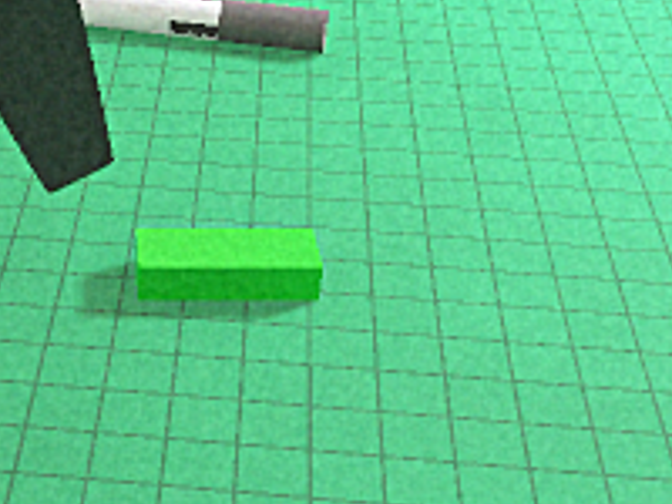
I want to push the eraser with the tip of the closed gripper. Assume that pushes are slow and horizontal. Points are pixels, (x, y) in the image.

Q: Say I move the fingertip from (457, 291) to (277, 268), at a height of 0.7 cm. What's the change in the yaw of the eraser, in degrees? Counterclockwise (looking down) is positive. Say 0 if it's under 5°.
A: 0
